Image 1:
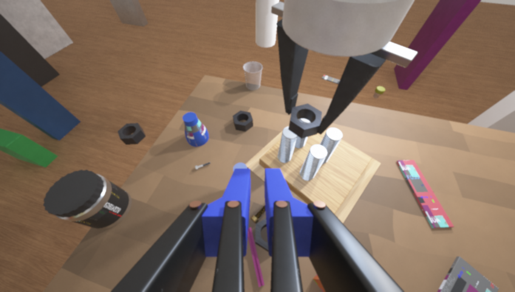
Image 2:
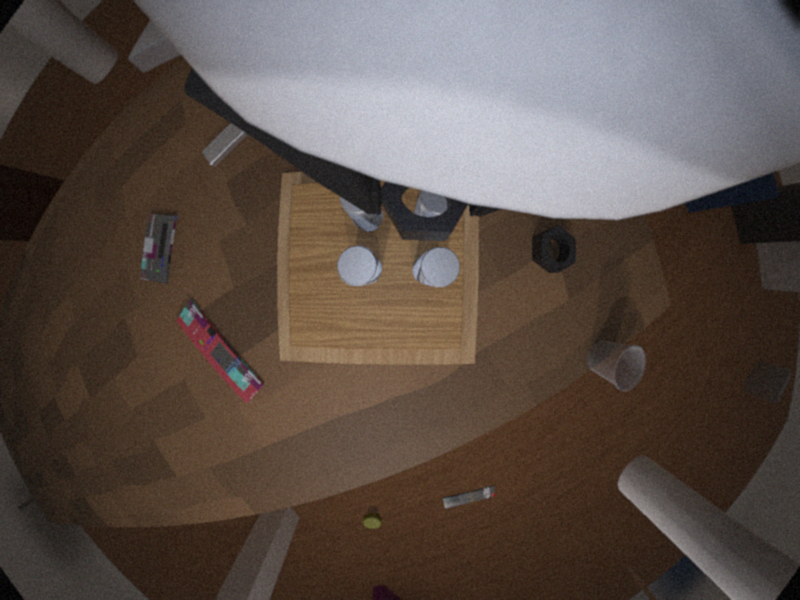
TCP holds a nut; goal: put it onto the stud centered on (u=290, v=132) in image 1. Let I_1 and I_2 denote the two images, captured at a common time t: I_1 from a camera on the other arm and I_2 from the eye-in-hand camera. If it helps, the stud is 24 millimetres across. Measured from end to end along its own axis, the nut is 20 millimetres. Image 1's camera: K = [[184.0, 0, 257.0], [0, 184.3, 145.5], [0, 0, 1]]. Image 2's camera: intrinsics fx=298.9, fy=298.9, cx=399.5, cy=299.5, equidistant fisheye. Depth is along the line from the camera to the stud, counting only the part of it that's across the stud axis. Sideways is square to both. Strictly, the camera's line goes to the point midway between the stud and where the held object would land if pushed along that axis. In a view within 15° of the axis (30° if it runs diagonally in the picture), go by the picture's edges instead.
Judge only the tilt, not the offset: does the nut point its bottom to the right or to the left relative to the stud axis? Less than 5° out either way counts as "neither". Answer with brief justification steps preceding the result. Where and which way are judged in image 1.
Bottom at [303, 125]
20 mm back along its center line: [306, 116]
If it were straight, that would be at [306, 115]
The difference has a component of 0.1 px to the left
At about 0.79 px/mm, that's 0.1 / 0.79 = 0.1 mm
Its upper end leans asin(0.1 / 20) = 0° that way
So: neither
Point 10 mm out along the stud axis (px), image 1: [291, 127]
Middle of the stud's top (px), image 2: [440, 195]
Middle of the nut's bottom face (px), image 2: [424, 205]
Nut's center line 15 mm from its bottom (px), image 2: [426, 195]
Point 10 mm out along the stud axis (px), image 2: [443, 190]
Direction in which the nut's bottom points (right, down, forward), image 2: [0.00, 0.00, 1.00]
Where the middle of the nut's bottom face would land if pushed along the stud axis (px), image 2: [421, 211]
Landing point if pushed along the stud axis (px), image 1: [300, 132]

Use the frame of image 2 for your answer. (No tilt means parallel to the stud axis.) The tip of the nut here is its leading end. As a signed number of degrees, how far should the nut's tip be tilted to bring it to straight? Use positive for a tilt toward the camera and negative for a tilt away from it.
-3°

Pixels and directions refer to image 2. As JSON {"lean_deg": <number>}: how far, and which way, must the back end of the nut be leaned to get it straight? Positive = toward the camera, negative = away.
{"lean_deg": 3}
